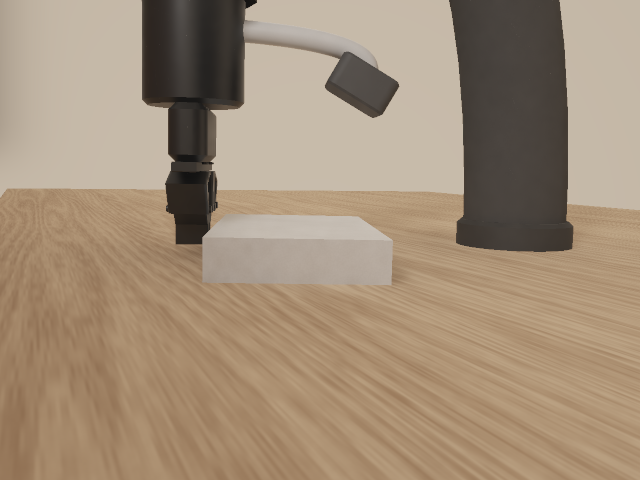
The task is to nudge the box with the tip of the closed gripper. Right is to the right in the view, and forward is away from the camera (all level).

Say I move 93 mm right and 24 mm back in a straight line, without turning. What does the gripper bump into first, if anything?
The box
